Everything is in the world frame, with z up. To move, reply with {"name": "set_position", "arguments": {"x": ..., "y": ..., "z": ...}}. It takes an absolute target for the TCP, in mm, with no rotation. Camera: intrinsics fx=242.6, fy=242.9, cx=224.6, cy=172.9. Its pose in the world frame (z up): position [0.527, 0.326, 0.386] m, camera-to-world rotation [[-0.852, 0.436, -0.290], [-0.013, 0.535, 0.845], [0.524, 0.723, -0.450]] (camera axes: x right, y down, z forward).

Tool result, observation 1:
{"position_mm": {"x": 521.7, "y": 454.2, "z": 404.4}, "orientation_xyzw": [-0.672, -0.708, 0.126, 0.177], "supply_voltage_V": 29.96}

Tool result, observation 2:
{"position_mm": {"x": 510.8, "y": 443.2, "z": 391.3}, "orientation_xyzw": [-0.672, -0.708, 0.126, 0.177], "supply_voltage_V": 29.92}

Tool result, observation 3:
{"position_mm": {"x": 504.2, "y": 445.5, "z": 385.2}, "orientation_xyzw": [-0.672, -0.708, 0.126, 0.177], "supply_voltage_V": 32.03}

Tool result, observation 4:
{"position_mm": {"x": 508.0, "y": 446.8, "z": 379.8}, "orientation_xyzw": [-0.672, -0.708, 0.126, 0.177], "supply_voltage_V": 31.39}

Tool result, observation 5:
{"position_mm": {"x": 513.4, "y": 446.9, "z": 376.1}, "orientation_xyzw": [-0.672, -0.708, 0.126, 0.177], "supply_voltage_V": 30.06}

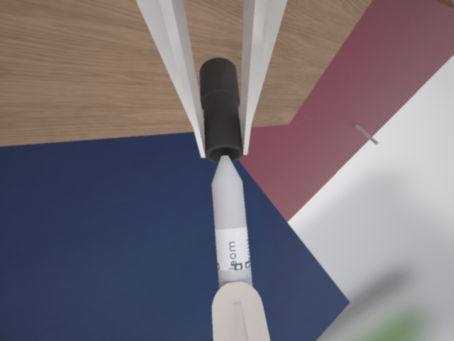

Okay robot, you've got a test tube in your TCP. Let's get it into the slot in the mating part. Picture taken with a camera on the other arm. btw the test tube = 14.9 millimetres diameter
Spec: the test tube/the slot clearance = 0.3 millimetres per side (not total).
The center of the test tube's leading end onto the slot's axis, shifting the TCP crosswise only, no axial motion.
{"name": "set_position", "arguments": {"x": 513.1, "y": 450.1, "z": 375.7}}

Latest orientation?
[-0.672, -0.708, 0.126, 0.177]

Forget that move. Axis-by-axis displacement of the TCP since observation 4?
{"x": 5.4, "y": 0.1, "z": -3.7}

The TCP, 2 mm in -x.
{"name": "set_position", "arguments": {"x": 511.4, "y": 446.9, "z": 376.1}}
